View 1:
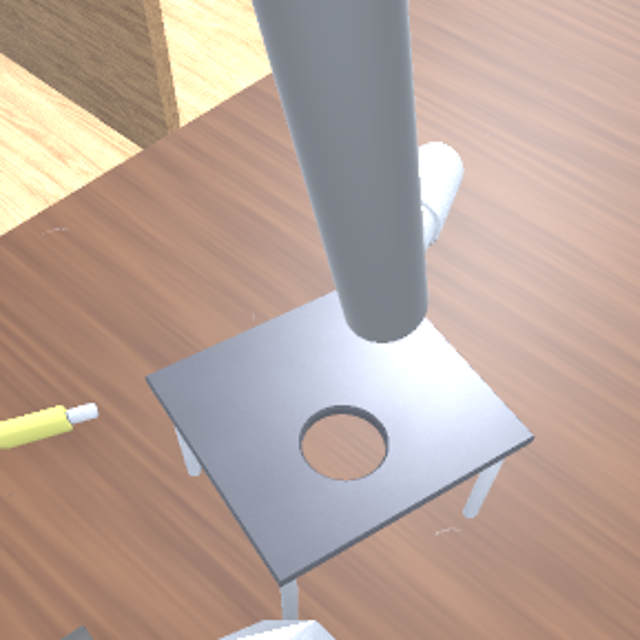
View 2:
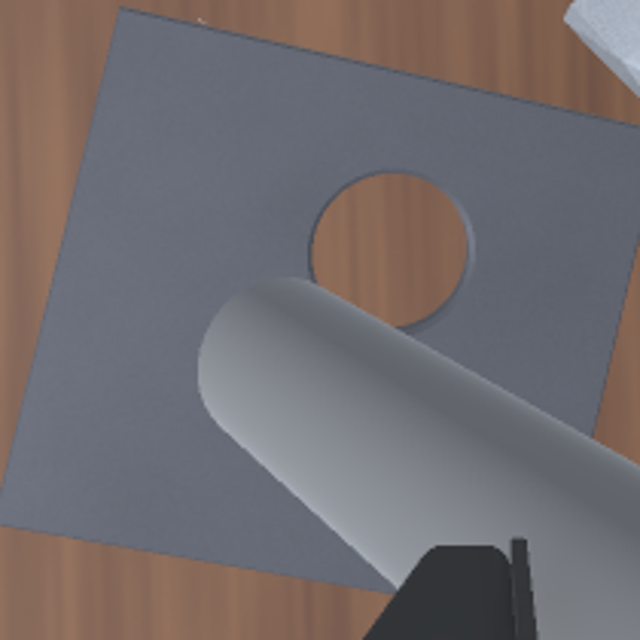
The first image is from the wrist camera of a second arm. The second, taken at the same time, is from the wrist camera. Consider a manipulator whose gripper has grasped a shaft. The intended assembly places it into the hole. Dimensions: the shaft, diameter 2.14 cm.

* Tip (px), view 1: [385, 304]
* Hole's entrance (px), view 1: [344, 442]
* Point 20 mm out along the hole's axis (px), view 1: [348, 398]
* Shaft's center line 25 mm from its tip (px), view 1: [373, 239]
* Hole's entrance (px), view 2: [392, 253]
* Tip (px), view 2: [277, 360]
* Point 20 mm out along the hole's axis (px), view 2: [409, 282]
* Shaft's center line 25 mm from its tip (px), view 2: [353, 415]
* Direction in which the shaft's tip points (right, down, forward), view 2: [-0.45, -0.01, 0.89]
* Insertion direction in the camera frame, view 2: [-0.16, 0.00, 0.99]
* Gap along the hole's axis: 34.9 mm
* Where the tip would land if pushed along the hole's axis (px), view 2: [266, 298]
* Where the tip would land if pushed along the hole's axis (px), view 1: [372, 391]

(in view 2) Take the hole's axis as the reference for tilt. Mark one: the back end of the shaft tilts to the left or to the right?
right

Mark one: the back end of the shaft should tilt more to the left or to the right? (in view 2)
left

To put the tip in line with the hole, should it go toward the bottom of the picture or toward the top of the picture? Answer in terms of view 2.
Up

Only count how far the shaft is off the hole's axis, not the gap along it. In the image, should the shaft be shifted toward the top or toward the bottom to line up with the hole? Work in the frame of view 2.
Toward the top

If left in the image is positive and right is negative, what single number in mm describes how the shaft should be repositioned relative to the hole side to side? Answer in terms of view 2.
-19.0 mm

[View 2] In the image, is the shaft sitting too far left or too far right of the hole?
Left

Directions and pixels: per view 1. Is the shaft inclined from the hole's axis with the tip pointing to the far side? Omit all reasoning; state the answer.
Yes

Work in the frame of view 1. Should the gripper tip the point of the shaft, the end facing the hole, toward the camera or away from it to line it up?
Toward the camera
